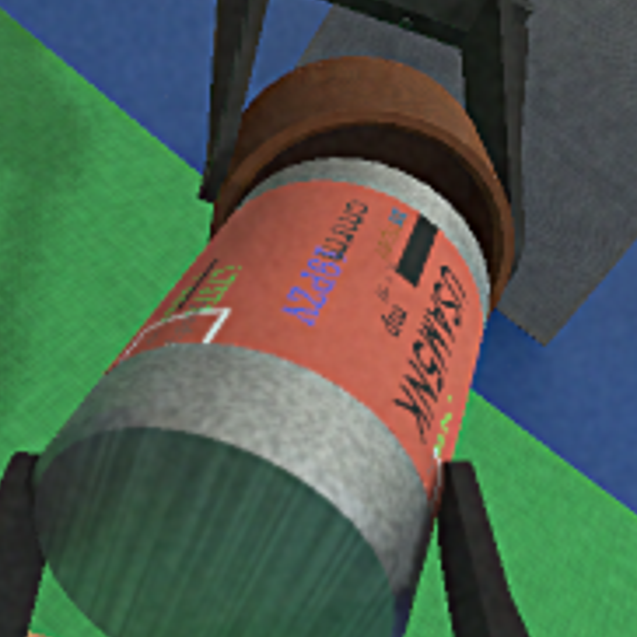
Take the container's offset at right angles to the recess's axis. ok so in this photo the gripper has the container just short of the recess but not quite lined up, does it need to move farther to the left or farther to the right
farther to the right

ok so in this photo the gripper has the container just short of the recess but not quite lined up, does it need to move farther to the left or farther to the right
farther to the right

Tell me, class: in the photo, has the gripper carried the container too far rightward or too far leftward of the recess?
It has carried it too far leftward.

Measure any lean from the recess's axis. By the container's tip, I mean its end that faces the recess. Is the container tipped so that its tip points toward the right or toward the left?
Its tip points toward the right.

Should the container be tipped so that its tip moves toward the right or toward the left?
Its tip should move toward the left.

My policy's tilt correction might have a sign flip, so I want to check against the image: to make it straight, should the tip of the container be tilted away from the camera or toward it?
The tip should be tilted toward the camera.

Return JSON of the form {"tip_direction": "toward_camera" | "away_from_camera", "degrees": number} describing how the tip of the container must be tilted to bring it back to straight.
{"tip_direction": "toward_camera", "degrees": 2}

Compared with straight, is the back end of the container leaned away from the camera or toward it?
Toward the camera
